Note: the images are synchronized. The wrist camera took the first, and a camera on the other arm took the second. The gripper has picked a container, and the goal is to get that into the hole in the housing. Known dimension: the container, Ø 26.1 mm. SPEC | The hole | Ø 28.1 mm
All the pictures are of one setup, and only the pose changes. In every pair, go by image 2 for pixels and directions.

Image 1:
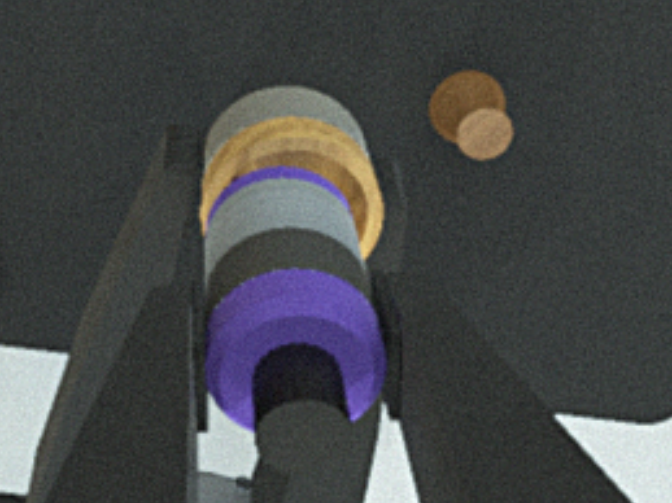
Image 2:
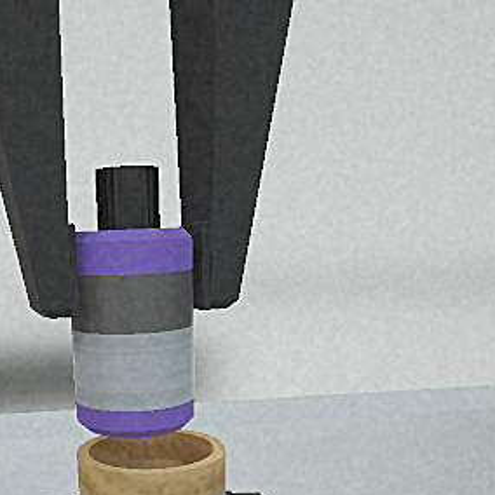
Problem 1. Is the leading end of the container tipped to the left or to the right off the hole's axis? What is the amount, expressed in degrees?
0°
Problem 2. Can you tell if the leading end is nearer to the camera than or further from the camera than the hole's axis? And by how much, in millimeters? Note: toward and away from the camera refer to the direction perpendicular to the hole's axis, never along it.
Further, 1 mm
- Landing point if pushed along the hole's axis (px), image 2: [136, 447]

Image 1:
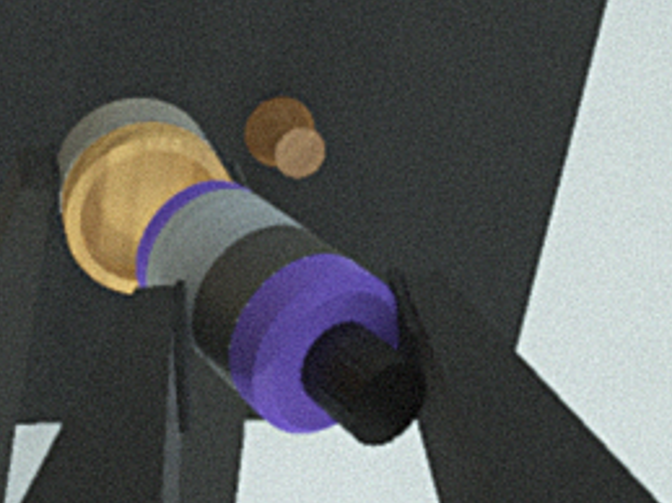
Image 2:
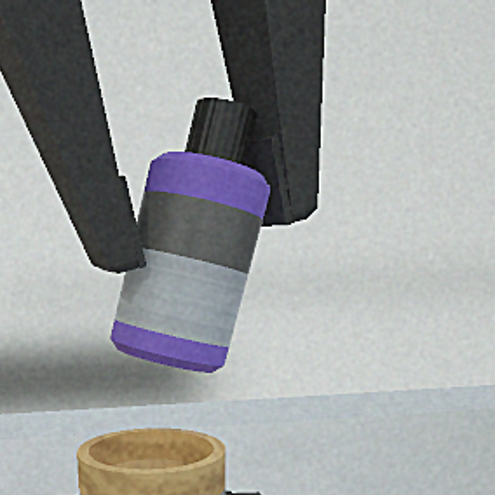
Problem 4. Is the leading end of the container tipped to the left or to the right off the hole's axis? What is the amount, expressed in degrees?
Left, 15°
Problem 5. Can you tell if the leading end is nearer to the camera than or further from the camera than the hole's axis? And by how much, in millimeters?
Further, 4 mm
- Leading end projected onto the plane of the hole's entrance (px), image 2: [167, 442]

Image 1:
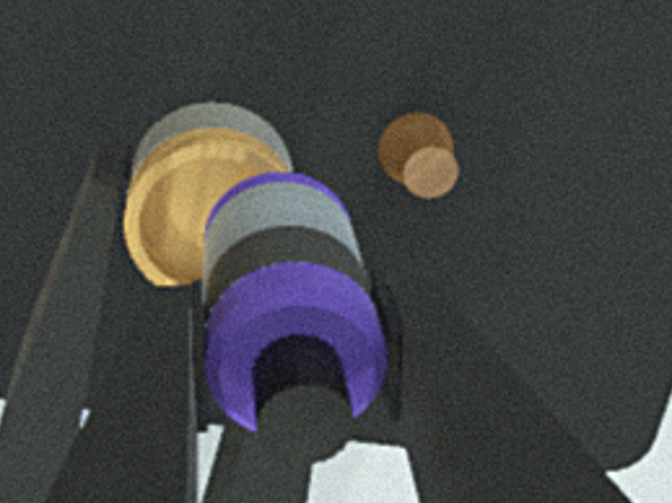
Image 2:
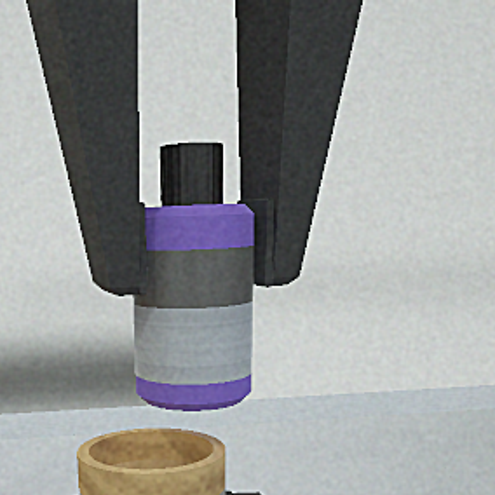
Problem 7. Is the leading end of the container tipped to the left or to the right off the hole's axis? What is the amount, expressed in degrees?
0°
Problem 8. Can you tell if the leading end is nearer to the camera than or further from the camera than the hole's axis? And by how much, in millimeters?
Further, 6 mm
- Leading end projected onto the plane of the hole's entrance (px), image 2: [194, 439]
